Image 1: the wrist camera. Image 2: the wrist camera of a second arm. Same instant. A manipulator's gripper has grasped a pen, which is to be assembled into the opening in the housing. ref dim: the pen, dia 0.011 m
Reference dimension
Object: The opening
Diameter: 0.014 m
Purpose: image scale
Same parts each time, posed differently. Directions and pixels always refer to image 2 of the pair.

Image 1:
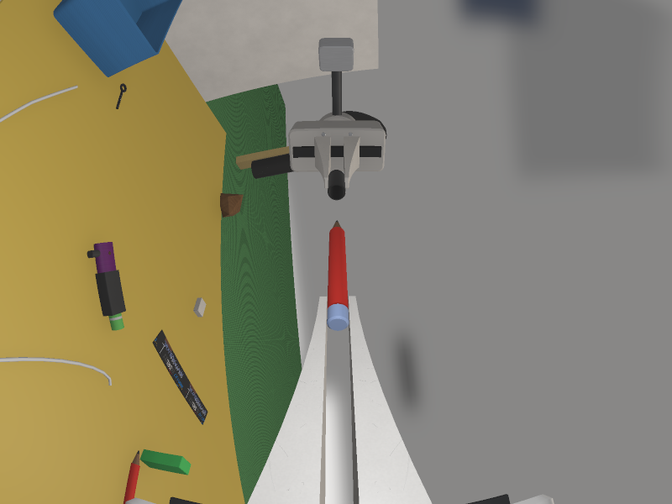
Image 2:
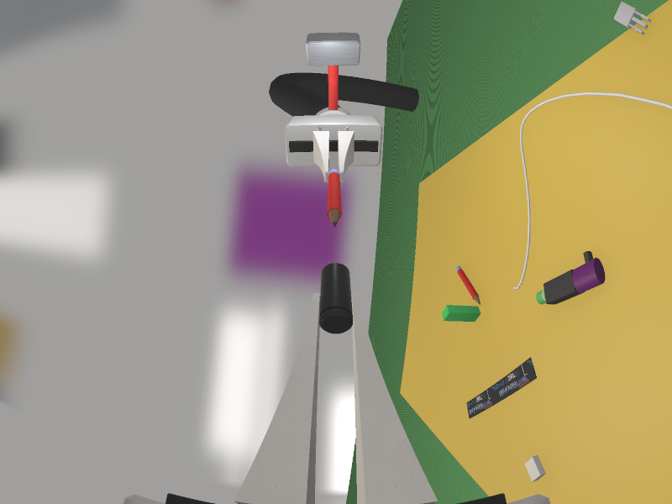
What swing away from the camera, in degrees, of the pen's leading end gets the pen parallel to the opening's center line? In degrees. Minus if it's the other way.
0
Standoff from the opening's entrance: 52.8 mm

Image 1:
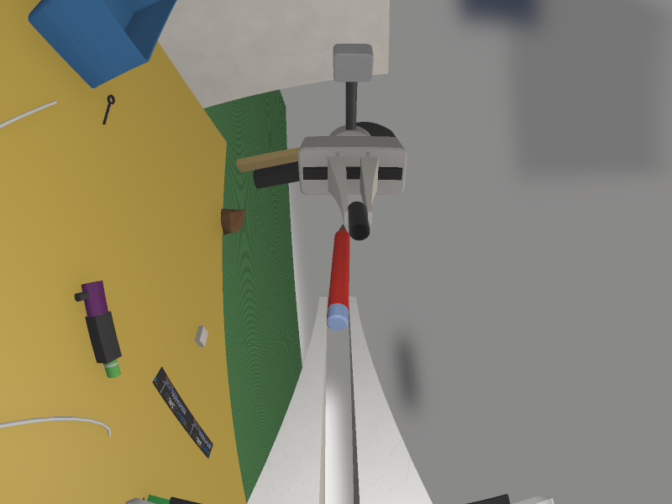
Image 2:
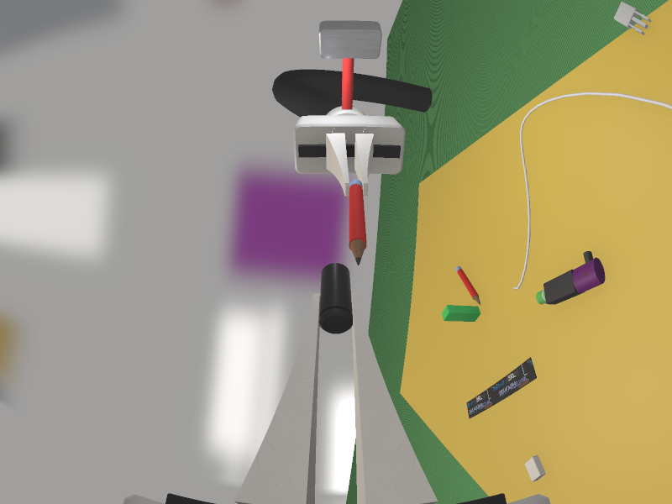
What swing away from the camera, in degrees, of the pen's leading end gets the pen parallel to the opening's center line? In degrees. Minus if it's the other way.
-2
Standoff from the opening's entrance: 0.2 mm
